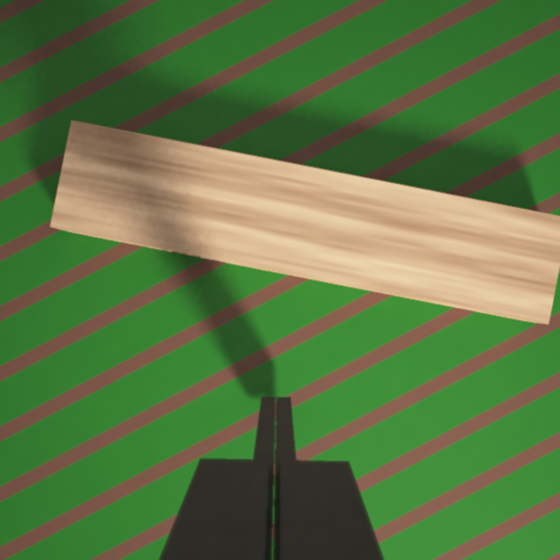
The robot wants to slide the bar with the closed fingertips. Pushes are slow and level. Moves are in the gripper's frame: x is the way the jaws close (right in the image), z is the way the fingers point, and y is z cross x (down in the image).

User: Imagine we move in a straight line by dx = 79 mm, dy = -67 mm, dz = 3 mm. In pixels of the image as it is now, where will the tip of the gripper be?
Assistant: (506, 223)

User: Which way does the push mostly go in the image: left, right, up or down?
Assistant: right

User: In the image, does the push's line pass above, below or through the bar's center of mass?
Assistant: Below it

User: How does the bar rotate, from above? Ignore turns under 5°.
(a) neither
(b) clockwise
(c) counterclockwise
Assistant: c
